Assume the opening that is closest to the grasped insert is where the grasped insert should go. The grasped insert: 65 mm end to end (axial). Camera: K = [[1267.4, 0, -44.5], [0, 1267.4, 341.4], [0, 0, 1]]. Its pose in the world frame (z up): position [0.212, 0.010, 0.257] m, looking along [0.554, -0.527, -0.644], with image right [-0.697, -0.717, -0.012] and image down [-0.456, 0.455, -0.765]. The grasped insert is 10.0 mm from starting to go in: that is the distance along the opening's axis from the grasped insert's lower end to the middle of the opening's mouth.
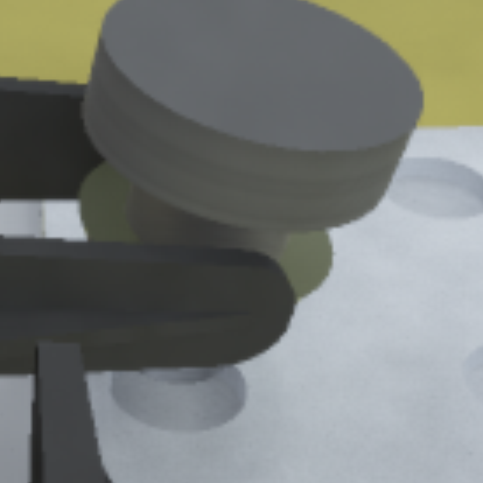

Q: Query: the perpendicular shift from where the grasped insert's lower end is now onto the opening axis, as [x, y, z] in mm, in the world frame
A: [-4.2, -0.1, 0.0]
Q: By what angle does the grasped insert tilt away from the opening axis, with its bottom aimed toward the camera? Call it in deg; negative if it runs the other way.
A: 0
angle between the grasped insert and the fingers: 92 degrees
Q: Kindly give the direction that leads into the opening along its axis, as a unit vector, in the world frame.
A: [0.00, 0.00, -1.00]
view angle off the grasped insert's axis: 51 degrees
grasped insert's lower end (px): [165, 338]
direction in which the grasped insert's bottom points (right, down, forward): [-0.14, 0.73, 0.66]
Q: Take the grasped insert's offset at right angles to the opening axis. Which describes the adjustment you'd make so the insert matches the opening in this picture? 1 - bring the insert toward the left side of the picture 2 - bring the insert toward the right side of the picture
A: 2
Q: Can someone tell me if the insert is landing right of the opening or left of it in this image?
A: It's landing left of it.
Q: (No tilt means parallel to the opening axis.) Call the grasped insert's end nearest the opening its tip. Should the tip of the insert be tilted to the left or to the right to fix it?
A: The tip should be tilted to the right.
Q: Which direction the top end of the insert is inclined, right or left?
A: It is inclined to the right.
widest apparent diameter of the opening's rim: 140 px
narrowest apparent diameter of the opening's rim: 91 px
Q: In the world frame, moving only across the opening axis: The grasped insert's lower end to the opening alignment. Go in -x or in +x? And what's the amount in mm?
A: -x, 4.2 mm
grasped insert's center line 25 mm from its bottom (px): [198, 243]
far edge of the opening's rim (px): [182, 340]
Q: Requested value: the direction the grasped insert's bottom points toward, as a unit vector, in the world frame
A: [0.13, 0.09, -0.99]
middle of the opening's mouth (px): [177, 384]
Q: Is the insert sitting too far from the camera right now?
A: Yes
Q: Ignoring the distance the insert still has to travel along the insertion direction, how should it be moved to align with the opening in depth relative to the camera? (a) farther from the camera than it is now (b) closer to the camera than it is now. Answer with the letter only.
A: b
